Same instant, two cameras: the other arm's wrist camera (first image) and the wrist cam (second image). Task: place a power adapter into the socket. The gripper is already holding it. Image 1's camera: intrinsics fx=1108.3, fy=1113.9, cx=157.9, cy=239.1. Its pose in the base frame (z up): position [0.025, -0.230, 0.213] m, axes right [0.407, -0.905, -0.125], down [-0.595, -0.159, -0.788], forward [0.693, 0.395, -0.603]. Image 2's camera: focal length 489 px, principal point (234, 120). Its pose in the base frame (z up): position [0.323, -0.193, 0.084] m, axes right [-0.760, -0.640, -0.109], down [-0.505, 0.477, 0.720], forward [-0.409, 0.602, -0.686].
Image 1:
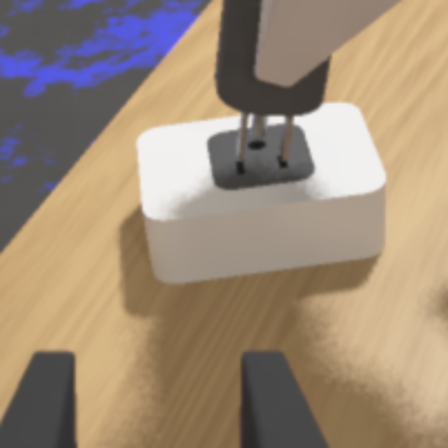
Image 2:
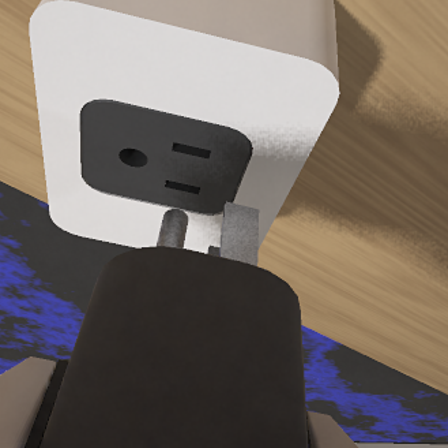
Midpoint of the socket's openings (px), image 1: (259, 155)
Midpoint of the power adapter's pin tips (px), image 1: (260, 145)
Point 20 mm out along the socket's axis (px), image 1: (254, 98)
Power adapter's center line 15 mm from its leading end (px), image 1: (266, 100)
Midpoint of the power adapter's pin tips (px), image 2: (206, 223)
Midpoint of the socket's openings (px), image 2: (161, 164)
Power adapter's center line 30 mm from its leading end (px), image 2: (183, 384)
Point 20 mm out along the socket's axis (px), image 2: (137, 254)
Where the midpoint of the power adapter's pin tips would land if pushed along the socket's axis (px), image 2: (214, 177)
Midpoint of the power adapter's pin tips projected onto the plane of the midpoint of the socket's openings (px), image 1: (262, 175)
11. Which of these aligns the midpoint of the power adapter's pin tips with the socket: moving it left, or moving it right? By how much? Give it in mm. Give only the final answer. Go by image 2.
Left, 11.0 mm
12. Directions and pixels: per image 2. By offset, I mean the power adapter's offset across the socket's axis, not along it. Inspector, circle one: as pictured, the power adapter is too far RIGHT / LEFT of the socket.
Right
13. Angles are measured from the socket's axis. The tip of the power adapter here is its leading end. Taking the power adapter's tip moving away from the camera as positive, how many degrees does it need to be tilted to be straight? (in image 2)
-11°
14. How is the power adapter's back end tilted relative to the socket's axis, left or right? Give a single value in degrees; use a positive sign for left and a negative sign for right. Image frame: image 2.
0
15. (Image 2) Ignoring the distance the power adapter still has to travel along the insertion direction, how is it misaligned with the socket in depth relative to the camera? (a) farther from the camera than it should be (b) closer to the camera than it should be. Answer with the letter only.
a
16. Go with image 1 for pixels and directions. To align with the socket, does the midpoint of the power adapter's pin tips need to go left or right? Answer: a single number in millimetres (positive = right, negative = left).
-0.4
